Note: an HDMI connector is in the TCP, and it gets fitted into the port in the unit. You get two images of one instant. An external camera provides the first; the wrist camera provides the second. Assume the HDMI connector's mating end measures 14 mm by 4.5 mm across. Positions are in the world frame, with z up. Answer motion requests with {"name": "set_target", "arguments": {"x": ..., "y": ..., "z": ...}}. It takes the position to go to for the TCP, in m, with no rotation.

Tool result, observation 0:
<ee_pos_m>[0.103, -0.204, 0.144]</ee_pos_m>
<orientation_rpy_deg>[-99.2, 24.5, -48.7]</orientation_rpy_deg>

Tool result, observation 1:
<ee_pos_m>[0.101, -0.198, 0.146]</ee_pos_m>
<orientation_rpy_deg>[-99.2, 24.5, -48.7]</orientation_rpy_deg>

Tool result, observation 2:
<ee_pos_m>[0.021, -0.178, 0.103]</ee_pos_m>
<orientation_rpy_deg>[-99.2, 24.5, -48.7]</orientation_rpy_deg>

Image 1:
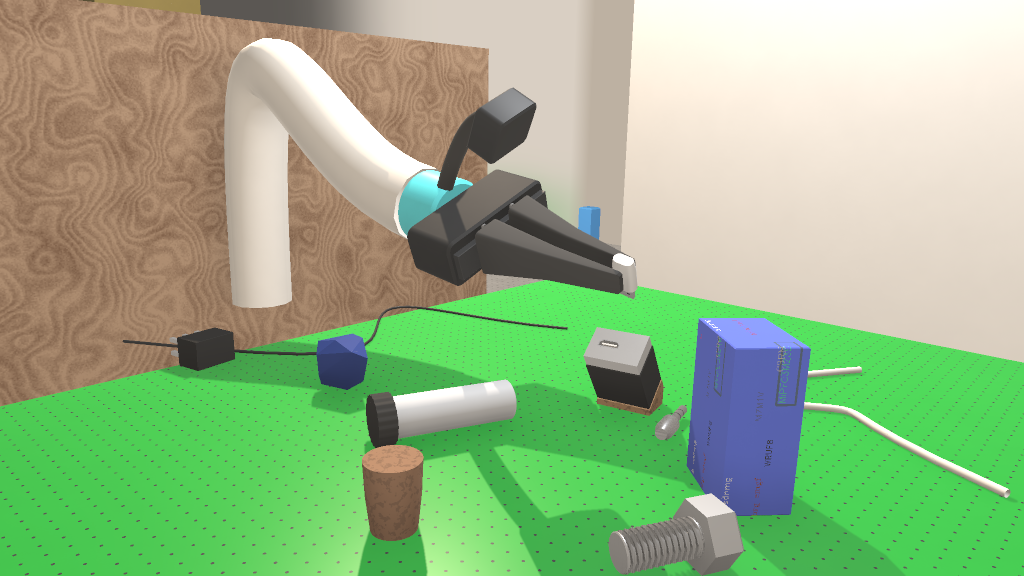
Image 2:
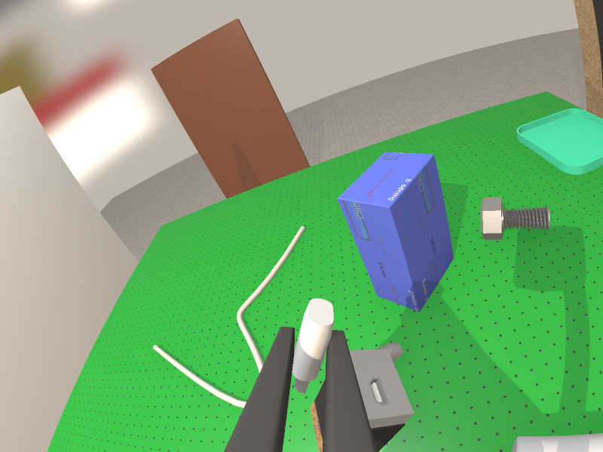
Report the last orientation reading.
[-99.2, 24.5, -48.7]
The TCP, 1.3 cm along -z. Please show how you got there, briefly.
Now at [0.021, -0.178, 0.103]
Move by [0.000, 0.000, -0.013]
x: 0.021 + 0.000 = 0.021
y: -0.178 + 0.000 = -0.178
z: 0.103 - 0.013 = 0.090
=> {"name": "set_target", "arguments": {"x": 0.021, "y": -0.178, "z": 0.090}}
